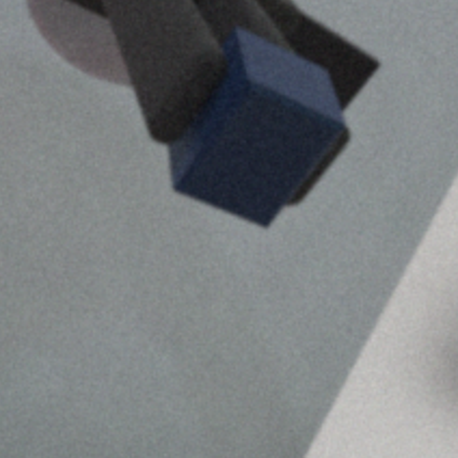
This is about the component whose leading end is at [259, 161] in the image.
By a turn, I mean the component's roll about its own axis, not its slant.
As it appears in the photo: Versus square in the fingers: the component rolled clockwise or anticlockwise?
anticlockwise
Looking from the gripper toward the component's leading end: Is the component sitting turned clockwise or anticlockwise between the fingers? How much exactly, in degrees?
clockwise, 5.0°
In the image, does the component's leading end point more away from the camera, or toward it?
toward
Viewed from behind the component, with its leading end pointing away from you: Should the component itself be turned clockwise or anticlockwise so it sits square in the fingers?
anticlockwise
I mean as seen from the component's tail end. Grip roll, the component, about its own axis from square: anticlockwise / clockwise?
clockwise
